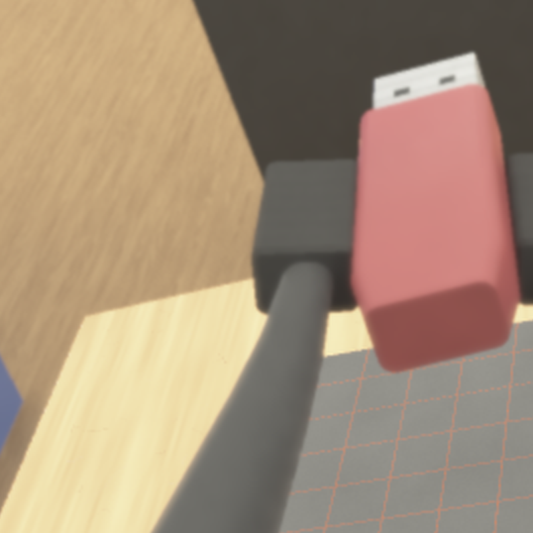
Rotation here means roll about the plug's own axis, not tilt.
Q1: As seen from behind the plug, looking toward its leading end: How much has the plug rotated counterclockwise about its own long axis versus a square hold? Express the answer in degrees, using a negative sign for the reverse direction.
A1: 14.3
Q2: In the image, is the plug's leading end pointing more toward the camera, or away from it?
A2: Away
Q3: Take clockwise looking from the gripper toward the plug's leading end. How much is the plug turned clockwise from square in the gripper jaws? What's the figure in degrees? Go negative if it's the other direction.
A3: -14.3
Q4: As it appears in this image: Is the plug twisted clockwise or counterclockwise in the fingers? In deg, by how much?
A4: 14.3° counterclockwise
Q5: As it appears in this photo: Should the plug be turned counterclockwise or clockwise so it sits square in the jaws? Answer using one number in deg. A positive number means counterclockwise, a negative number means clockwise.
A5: -14.3
